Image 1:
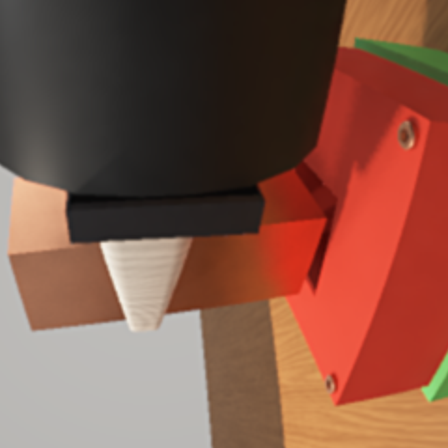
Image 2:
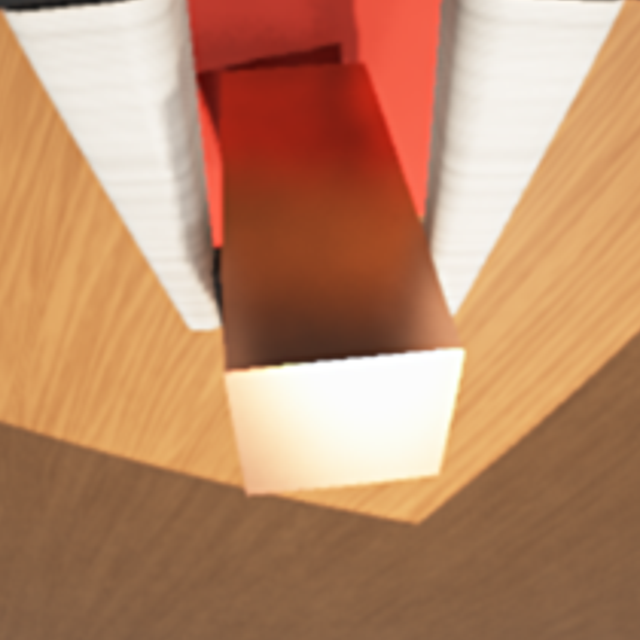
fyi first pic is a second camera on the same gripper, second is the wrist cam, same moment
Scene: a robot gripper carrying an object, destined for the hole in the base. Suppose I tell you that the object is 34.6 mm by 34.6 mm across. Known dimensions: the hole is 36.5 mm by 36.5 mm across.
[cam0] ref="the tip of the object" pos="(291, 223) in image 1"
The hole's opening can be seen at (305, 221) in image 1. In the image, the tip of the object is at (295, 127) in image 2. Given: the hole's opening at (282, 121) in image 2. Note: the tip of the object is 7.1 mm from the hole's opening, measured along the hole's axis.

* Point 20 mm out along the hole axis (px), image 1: (253, 223)
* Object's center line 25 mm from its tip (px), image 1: (223, 231)
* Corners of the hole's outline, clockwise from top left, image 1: (294, 154), (336, 200), (314, 292), (282, 236)
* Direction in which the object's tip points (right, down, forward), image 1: [0.98, -0.11, 0.13]
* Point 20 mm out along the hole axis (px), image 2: (279, 165)
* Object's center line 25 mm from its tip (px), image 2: (304, 186)
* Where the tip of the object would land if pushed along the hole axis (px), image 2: (295, 113)
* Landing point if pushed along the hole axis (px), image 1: (310, 222)

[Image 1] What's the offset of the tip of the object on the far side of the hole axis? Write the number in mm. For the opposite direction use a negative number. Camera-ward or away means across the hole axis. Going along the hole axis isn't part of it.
-4.3

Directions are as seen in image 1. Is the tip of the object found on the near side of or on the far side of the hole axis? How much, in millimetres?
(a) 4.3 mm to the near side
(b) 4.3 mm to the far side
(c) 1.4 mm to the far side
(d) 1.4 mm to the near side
a

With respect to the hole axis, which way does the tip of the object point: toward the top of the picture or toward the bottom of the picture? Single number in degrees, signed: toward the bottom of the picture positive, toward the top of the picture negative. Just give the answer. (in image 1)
-3

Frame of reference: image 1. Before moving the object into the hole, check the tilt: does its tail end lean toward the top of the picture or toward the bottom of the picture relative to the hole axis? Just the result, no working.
Down

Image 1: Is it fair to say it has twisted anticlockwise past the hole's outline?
No

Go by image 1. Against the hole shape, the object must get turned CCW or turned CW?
CCW

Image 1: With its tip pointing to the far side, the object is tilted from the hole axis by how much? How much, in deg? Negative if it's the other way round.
4
